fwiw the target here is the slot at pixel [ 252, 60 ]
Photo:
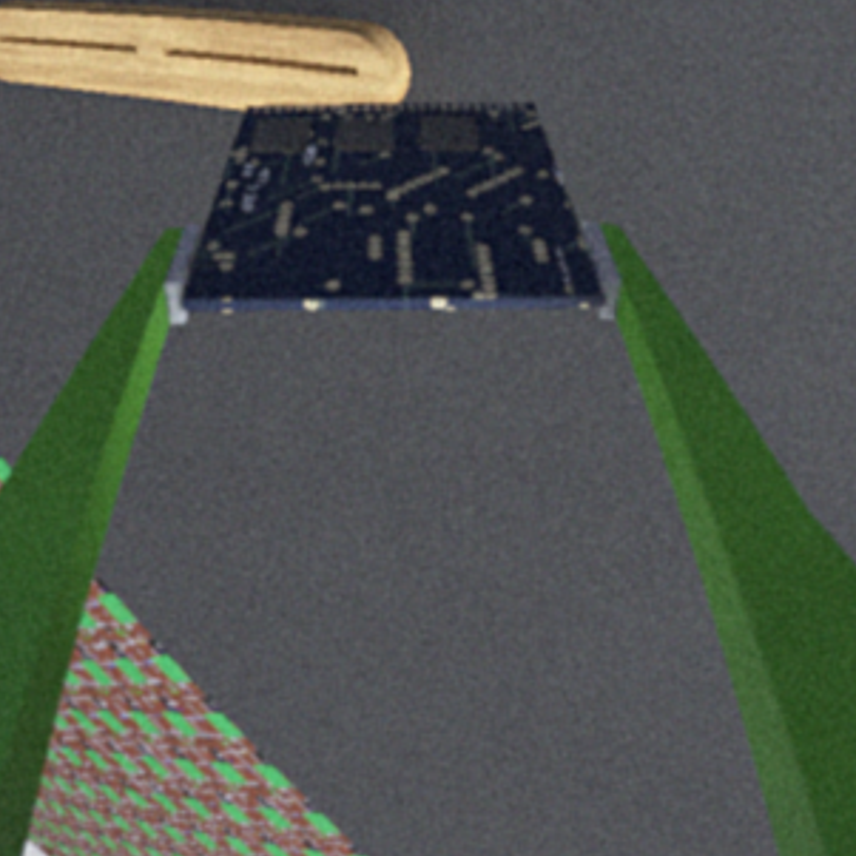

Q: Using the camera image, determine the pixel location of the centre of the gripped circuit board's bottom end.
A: (390, 106)
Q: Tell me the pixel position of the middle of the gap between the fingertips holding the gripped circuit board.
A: (392, 239)
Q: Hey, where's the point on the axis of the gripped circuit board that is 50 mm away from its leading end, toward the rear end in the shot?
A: (392, 237)
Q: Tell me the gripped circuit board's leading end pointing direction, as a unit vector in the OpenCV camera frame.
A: [-0.01, -0.51, 0.86]
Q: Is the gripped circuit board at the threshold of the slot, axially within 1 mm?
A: No
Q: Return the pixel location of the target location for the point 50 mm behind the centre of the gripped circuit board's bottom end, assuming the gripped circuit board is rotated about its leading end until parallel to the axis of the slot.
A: (229, 228)
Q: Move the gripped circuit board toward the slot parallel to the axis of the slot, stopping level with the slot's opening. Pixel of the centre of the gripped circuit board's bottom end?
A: (433, 74)
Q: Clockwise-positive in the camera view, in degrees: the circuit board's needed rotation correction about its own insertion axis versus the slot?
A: -3°
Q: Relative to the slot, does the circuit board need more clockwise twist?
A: No.
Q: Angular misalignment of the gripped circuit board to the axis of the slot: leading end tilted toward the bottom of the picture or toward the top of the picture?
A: Up
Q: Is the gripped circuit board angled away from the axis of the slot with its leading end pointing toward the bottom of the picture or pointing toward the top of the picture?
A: Up
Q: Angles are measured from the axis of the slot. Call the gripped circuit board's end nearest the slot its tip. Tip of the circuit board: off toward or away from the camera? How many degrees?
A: Away, 24°
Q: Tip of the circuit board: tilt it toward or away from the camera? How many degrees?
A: Toward, 24°
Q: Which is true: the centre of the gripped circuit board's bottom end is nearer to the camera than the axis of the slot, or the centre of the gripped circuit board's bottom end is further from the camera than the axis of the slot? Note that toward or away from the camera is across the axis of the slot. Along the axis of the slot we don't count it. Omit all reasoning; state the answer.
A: Nearer
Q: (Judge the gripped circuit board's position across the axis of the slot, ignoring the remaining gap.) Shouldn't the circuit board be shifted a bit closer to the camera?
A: No
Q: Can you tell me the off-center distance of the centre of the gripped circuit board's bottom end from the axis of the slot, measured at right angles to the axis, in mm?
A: 44 mm
